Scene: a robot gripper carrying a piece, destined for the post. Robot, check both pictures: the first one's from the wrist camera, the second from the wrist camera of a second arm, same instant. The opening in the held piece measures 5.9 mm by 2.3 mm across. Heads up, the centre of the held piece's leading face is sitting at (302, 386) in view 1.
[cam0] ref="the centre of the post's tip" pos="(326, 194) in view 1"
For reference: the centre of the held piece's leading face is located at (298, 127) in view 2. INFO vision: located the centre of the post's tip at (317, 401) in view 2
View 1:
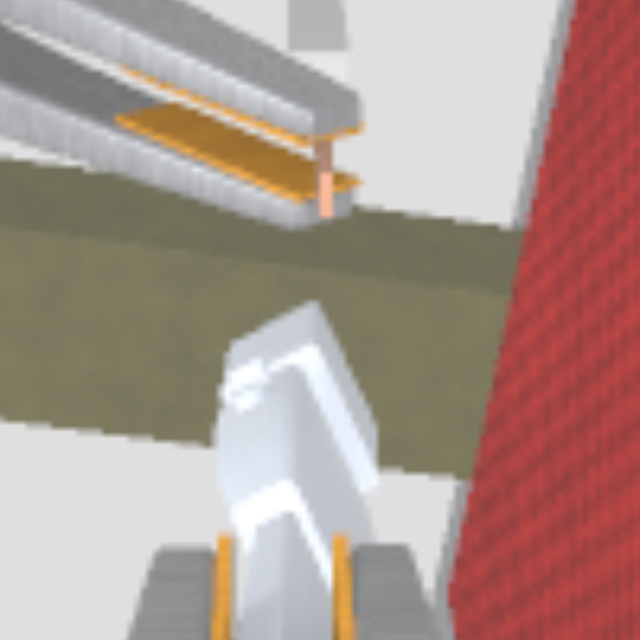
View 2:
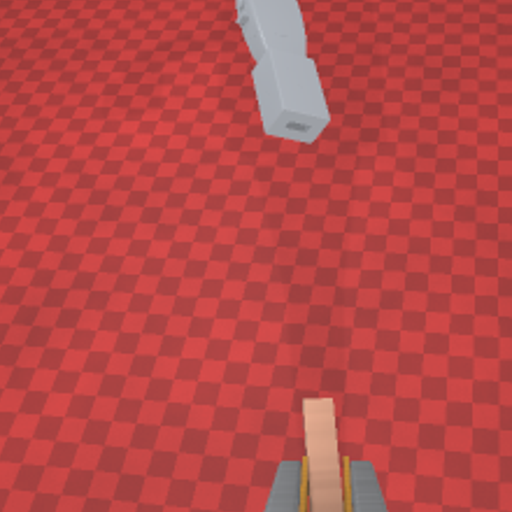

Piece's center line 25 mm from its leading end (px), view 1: (298, 452)
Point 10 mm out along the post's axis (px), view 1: (327, 218)
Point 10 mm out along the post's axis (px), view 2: (313, 351)
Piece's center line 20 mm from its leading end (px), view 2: (282, 65)
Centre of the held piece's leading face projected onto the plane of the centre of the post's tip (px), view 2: (320, 392)
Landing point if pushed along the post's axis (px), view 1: (297, 197)
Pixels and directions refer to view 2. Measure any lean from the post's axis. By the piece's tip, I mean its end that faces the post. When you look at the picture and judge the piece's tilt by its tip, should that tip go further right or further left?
The tip should go further left.
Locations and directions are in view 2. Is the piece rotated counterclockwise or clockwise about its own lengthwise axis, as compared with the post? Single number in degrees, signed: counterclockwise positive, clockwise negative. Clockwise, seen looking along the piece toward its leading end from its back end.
+25.8
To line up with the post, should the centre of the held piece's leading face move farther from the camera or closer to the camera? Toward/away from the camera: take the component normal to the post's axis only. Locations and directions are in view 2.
Farther
